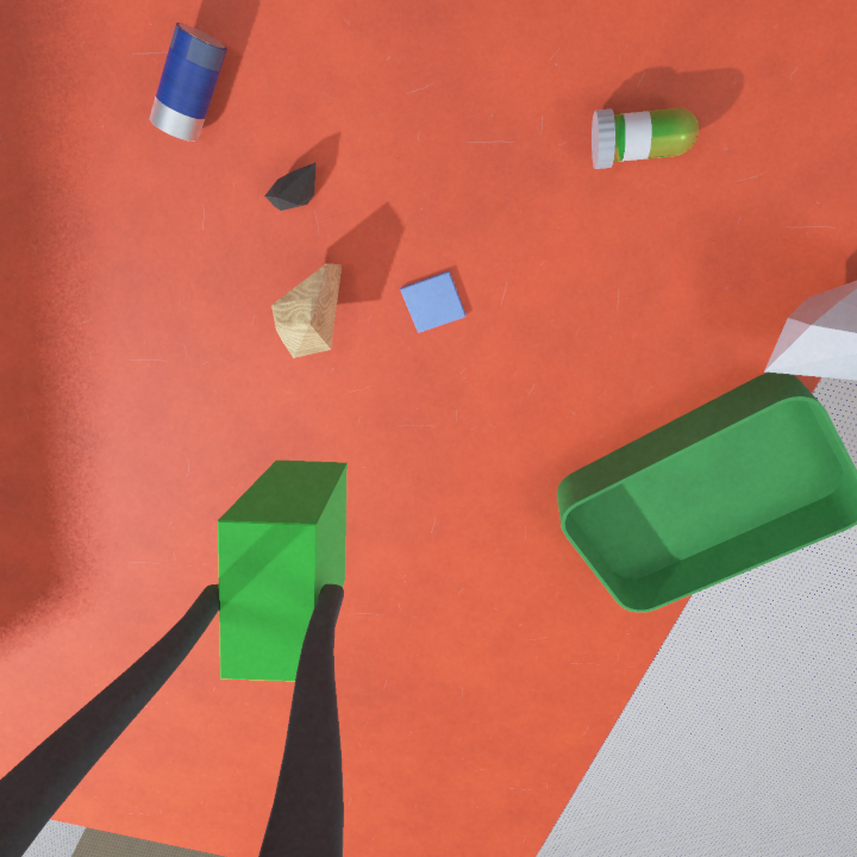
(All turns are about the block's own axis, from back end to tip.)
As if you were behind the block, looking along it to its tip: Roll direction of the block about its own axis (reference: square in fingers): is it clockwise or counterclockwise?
clockwise
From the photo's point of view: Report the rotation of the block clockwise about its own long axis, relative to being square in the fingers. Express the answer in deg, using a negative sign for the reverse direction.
2
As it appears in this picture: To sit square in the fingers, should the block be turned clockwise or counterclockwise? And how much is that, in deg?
counterclockwise, 2°
